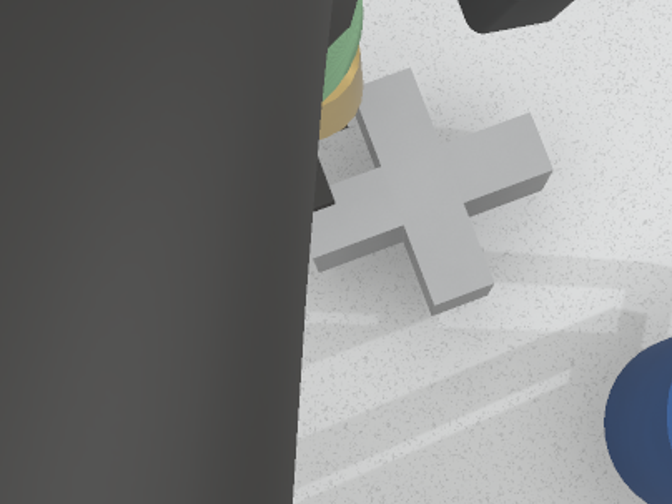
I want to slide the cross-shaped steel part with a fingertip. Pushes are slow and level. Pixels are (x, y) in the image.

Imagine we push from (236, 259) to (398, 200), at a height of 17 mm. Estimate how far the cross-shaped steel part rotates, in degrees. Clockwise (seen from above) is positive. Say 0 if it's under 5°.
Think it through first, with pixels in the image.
In the image, it goes mostly right.
The center of mass is at (421, 194).
The push's line passes through the center of mass.
Pushing right, through the center of mass, slides it with almost no turn.
Answer: 0
